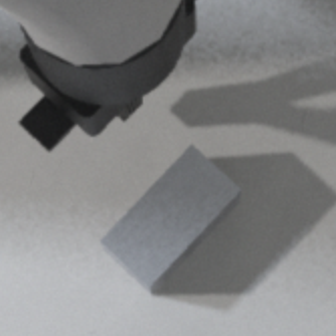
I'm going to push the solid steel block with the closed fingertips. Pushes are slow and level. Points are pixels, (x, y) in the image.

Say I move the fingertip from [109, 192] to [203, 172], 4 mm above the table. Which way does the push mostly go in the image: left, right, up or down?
right

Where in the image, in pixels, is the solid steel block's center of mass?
[171, 221]

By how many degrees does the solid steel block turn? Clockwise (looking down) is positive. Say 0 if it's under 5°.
21
